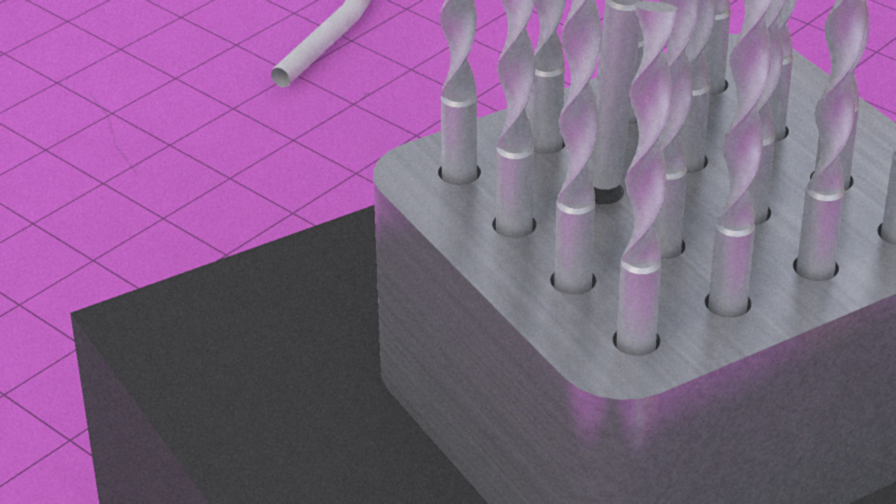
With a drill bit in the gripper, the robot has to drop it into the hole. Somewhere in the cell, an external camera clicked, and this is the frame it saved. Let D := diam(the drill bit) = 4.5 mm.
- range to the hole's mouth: 26.8 cm
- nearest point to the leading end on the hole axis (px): (602, 181)
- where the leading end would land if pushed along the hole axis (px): (602, 191)
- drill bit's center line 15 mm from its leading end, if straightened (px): (607, 81)
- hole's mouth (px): (602, 191)
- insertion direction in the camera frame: [0.01, 0.79, 0.61]
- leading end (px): (602, 181)
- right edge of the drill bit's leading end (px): (617, 182)
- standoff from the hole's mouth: 1.5 mm
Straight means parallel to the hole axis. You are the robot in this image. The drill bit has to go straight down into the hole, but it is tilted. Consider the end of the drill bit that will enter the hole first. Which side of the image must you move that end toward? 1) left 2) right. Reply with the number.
2
